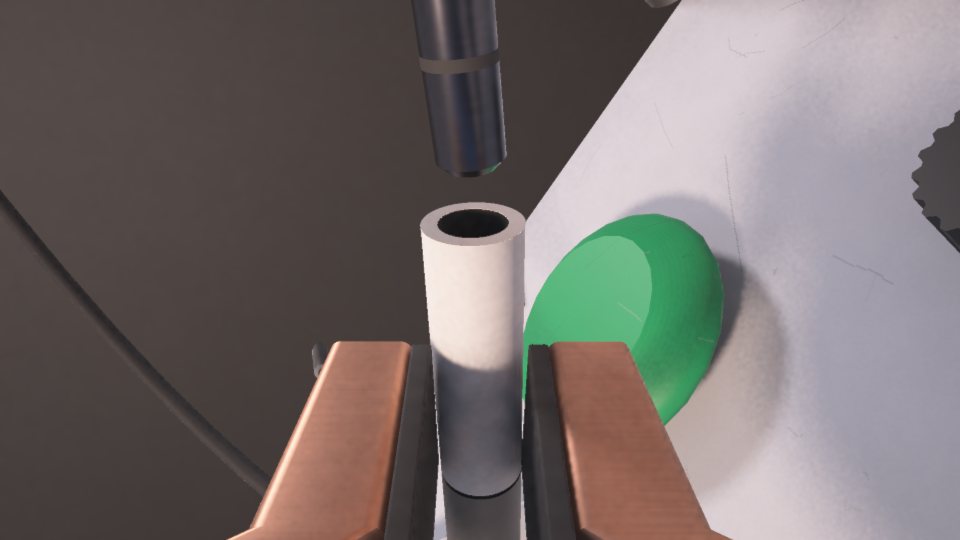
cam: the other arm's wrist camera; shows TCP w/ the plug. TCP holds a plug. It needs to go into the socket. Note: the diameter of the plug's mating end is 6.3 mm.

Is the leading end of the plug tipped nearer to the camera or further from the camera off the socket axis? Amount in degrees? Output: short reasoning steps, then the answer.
Leading end at (471, 167)
10 mm back along its center line: (458, 50)
If it were straight, that would be at (467, 48)
The difference has a component of 1.2 px nearer to the camera
At about 1.78 px/mm, that's 1.2 / 1.78 = 0.7 mm
Its rear end leans asin(0.7 / 10) = 4° that way, so its leading end points further from the camera
Final answer: 4 deg further

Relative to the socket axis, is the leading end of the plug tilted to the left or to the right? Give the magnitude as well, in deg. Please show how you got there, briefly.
Leading end at (471, 167)
10 mm back along its center line: (458, 50)
If it were straight, that would be at (467, 48)
The difference has a component of 9.3 px to the left
At about 12.46 px/mm, that's 9.3 / 12.46 = 0.7 mm
Its rear end leans asin(0.7 / 10) = 4° that way, so its leading end points to the right
Final answer: 4 deg right

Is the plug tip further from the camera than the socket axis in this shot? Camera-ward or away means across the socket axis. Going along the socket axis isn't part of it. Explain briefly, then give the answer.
Leading end at (471, 167), socket at (473, 223)
Gap along the axis ≈ 4.9 mm
Pushed straight in, it lands at (473, 217)
Its miss has a component of 5.5 px further from the camera
Scale that way ≈ 4.41 px/mm
Offset = 5.5 / 4.41 = 1.2 mm
Final answer: yes

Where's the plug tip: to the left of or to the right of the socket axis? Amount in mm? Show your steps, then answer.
Leading end at (471, 167), socket at (473, 223)
Gap along the axis ≈ 4.9 mm
Pushed straight in, it lands at (473, 217)
Its miss has a component of 0.7 px to the right
Scale that way ≈ 10.79 px/mm
Offset = 0.7 / 10.79 = 0.1 mm
Final answer: 0.1 mm right
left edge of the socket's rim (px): (437, 224)
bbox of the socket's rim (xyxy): [437, 209, 508, 238]
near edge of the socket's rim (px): (473, 238)
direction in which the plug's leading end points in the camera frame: [0.10, 0.83, 0.54]
